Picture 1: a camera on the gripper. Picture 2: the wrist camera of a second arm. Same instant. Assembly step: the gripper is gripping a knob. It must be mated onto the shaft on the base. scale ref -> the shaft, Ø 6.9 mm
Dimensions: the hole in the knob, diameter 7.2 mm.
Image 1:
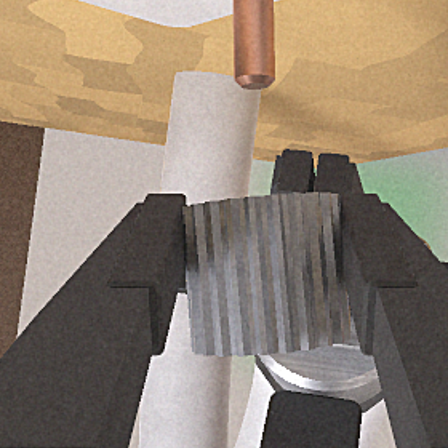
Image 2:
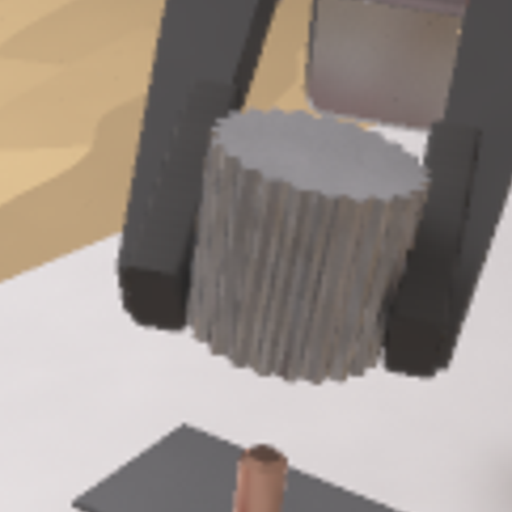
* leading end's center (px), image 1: (259, 202)
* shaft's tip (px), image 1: (254, 86)
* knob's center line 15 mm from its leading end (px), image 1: (267, 292)
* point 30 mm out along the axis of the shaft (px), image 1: (258, 266)
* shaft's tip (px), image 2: (265, 453)
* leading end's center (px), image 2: (284, 329)
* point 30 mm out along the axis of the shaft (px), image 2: (291, 250)
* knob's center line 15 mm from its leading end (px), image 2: (307, 219)
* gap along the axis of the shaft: 19 mm
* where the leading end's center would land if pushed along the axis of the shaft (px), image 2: (267, 454)
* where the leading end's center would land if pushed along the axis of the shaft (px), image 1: (257, 86)

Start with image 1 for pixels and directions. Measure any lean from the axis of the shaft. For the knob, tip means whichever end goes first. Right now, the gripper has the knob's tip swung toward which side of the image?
Left

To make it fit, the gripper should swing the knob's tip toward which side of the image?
Right

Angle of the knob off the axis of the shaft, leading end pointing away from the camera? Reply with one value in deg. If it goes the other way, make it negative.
0
